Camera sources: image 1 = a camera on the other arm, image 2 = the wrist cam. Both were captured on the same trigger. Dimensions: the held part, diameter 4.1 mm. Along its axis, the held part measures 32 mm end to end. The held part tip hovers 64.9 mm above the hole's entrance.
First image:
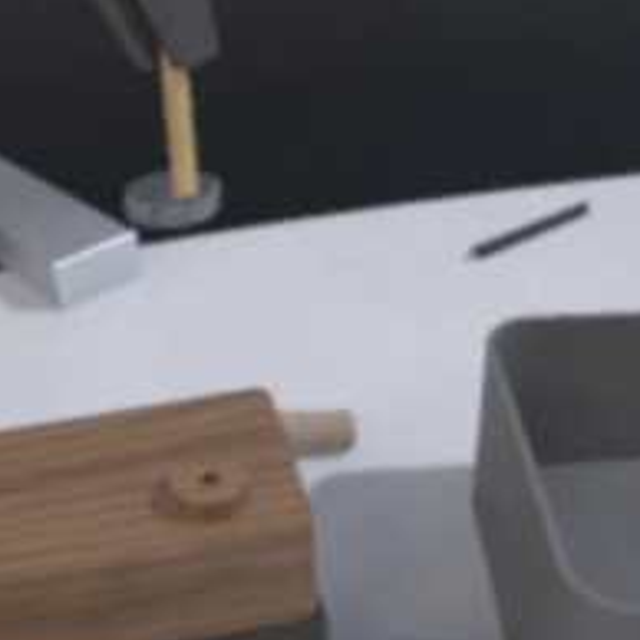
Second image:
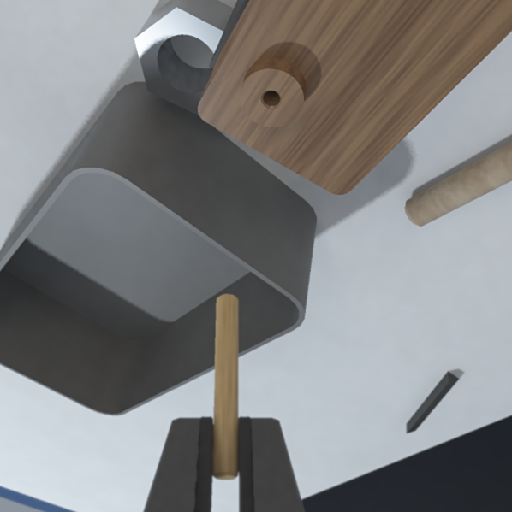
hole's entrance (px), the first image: (209, 477)

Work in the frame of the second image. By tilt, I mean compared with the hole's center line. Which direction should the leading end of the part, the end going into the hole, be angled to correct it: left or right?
right

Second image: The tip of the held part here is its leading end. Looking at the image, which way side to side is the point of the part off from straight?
Left

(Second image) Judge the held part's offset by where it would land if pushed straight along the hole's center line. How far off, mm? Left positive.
-1.5 mm

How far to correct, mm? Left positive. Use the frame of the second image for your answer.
1.5 mm
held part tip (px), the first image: (186, 195)

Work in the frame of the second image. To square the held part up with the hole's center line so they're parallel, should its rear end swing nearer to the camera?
yes

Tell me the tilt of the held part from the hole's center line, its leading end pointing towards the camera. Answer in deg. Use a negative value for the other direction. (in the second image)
6

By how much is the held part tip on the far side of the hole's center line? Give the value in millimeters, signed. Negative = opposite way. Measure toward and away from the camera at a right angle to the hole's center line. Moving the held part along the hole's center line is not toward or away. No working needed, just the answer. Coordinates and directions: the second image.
2.8

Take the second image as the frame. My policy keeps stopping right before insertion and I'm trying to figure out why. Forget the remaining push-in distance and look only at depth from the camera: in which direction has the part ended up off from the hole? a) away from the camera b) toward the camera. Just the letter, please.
a
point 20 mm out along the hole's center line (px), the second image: (259, 144)
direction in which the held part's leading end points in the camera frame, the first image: [0.07, 0.91, 0.40]
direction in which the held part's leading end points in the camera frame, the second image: [0.01, -0.83, 0.55]
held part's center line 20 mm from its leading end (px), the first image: (176, 86)
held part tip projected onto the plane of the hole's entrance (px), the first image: (217, 468)
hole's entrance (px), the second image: (271, 99)
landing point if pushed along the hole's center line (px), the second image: (274, 109)
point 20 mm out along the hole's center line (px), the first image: (199, 403)
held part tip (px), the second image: (227, 298)
